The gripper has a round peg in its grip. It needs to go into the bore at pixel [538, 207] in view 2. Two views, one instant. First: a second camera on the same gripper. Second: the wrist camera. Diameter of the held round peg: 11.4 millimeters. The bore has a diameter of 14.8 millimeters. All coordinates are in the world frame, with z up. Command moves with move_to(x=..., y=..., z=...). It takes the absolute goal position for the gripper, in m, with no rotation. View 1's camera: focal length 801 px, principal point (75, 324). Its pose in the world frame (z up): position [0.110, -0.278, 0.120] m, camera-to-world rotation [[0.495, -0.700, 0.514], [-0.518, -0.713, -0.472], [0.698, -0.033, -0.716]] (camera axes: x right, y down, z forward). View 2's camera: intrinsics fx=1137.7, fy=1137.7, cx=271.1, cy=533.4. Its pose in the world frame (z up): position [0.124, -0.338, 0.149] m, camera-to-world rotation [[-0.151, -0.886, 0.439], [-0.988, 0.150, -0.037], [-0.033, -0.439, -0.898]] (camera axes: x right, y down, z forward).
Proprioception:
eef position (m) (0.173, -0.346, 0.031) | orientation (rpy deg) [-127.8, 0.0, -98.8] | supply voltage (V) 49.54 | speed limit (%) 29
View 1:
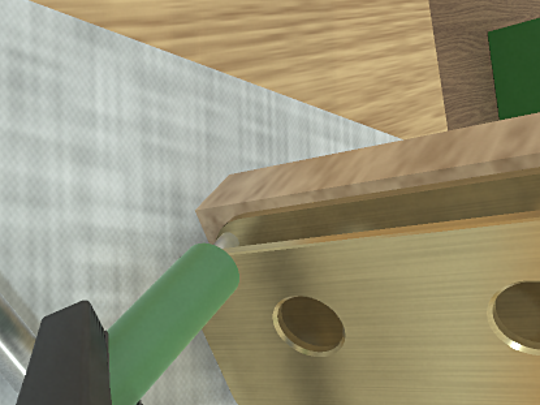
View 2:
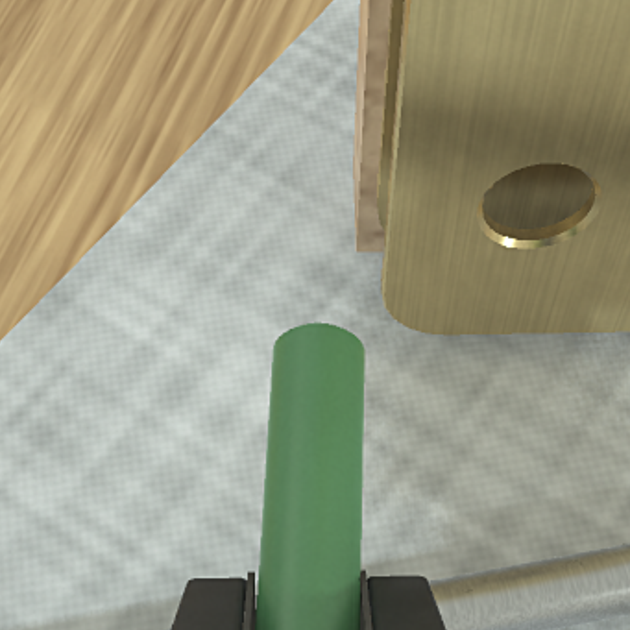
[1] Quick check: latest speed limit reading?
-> 29%

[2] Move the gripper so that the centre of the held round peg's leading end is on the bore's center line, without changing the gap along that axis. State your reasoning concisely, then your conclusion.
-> Now at (0.173, -0.346, 0.031)
Move by (-0.005, -0.029, -0.001)
x: 0.173 - 0.005 = 0.168
y: -0.346 - 0.029 = -0.375
z: 0.031 - 0.001 = 0.030
Answer: move_to(x=0.168, y=-0.375, z=0.030)

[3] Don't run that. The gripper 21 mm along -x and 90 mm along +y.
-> move_to(x=0.152, y=-0.256, z=0.031)
